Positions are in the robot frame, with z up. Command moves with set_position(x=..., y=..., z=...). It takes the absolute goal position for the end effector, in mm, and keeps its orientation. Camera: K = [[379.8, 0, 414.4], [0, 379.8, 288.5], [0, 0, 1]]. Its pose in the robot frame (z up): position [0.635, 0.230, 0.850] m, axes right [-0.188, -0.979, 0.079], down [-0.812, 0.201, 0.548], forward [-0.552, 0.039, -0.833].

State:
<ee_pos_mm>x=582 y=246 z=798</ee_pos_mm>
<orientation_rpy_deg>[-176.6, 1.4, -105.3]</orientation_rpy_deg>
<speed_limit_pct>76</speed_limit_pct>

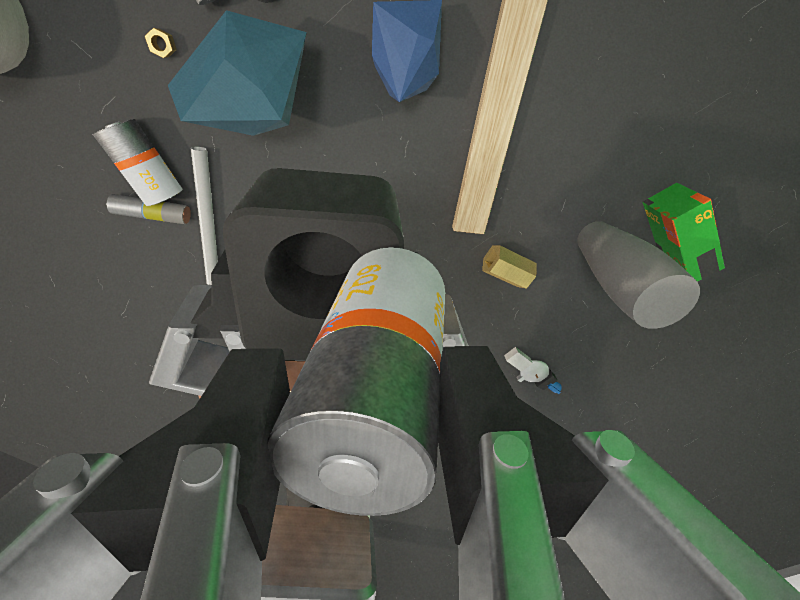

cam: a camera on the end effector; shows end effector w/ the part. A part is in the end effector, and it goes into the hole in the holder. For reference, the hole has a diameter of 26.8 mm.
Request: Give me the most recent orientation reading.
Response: [-176.6, 1.4, -105.3]

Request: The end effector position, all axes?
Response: x=582 y=246 z=798

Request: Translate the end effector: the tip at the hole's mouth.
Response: set_position(x=588, y=265, z=794)

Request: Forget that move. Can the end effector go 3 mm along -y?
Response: set_position(x=582, y=243, z=798)
